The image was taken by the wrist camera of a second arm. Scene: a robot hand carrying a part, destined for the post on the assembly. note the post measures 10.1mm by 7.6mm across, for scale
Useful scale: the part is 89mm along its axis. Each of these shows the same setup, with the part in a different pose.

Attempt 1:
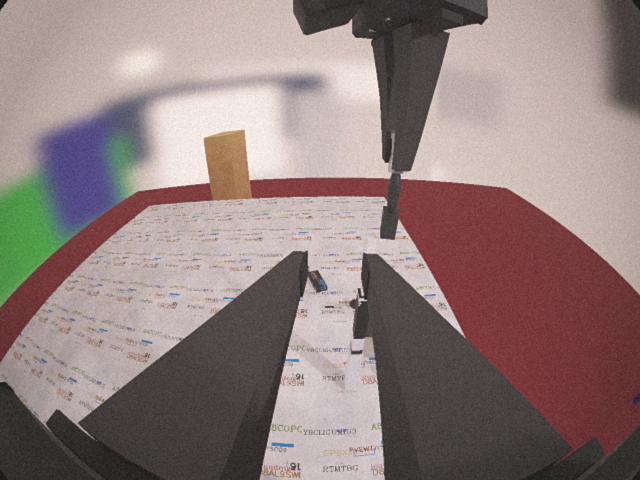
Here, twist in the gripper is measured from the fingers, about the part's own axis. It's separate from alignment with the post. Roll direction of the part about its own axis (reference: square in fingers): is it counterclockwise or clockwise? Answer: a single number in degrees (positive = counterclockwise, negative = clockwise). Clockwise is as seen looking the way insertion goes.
-18
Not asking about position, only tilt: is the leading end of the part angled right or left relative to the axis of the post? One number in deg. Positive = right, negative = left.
-2
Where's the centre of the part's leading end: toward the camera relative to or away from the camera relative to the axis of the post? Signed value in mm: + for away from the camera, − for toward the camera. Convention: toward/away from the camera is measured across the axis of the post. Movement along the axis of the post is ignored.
4
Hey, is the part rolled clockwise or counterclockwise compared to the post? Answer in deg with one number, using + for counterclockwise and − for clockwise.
-11

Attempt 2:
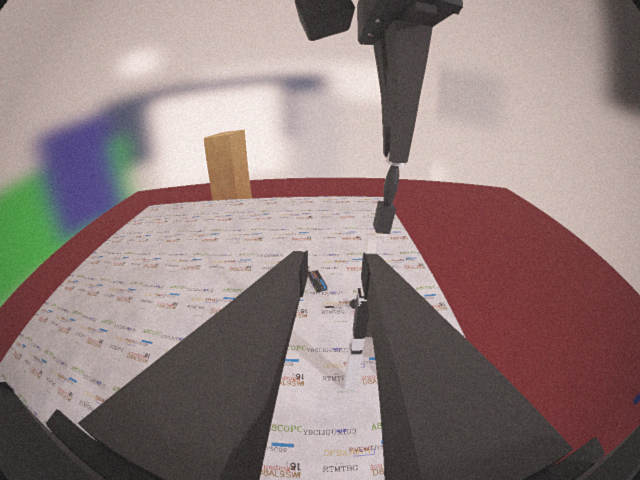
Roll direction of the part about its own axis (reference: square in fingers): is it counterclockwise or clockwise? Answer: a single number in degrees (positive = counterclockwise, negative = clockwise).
1
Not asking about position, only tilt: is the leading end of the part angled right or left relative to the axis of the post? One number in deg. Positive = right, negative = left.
-6
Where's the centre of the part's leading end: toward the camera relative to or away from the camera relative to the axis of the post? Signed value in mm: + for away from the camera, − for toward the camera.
5
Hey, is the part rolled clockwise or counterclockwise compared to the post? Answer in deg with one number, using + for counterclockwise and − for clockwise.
0

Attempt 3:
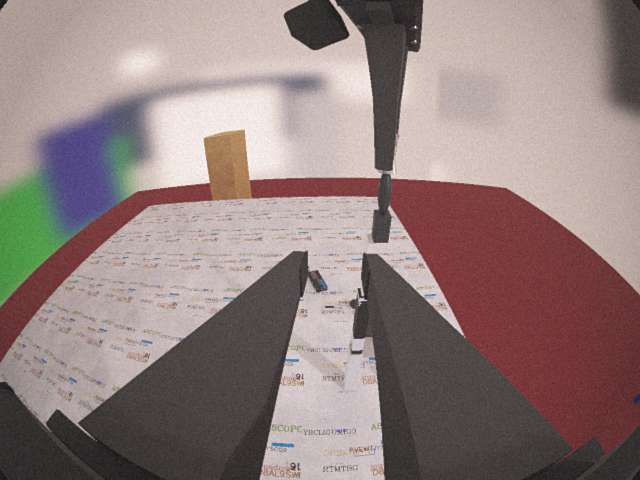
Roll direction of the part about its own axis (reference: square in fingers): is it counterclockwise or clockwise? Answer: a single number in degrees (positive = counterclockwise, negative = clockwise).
16
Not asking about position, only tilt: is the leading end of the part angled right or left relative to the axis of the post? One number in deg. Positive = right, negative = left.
0
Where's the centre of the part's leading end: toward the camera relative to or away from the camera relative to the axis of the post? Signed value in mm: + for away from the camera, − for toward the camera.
-1
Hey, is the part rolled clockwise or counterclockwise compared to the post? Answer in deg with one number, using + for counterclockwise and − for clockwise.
-4

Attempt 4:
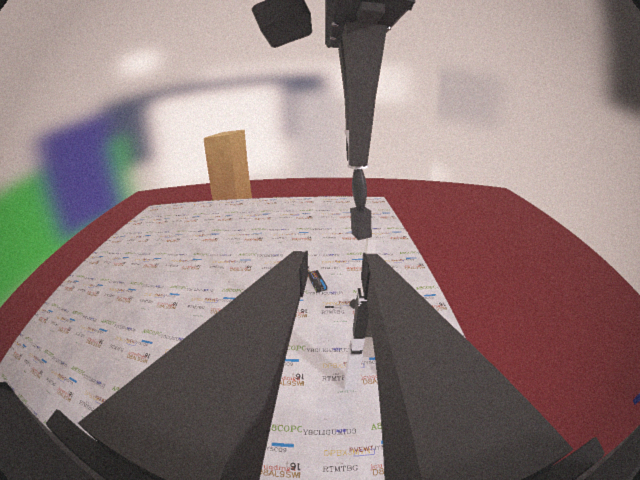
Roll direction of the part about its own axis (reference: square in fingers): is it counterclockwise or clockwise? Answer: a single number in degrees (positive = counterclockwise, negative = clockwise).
16
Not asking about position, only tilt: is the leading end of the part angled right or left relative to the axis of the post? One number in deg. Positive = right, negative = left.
6
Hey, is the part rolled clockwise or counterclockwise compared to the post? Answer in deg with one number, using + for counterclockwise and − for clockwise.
16
